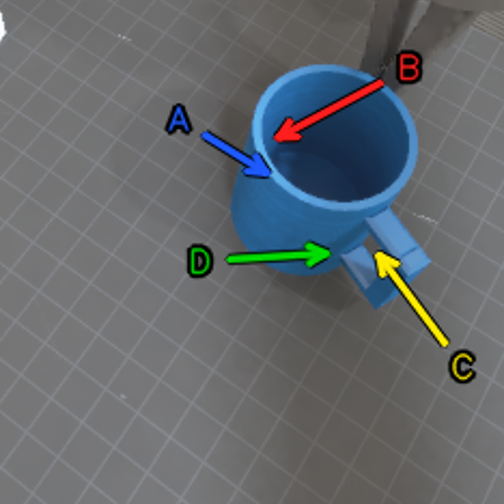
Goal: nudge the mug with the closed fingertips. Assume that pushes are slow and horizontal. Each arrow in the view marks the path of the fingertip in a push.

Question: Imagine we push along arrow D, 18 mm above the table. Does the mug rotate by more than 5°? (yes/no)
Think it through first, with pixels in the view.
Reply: The push goes from (229, 259) to (326, 253).
In the view, it goes mostly right.
The center of mass is at (320, 191). Projected to the push's height, it's at (312, 206).
The push's line passes below the center of mass.
Pushing right, below the center of mass, turns it counterclockwise.
Answer: yes
